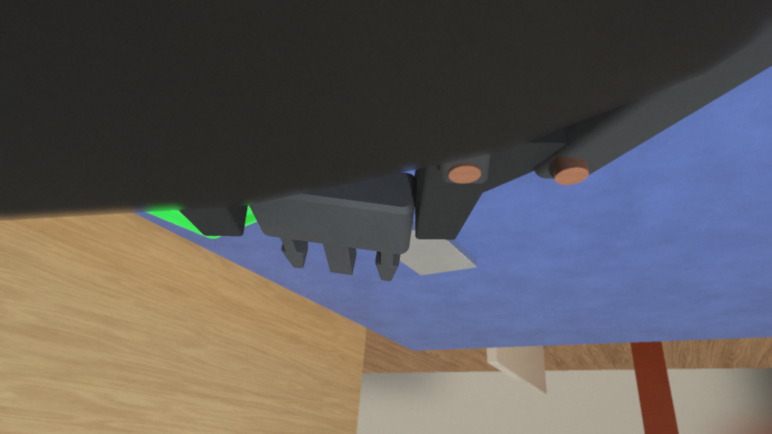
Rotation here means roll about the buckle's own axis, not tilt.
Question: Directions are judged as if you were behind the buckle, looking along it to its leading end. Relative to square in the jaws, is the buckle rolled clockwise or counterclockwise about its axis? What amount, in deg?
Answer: Clockwise, 8°
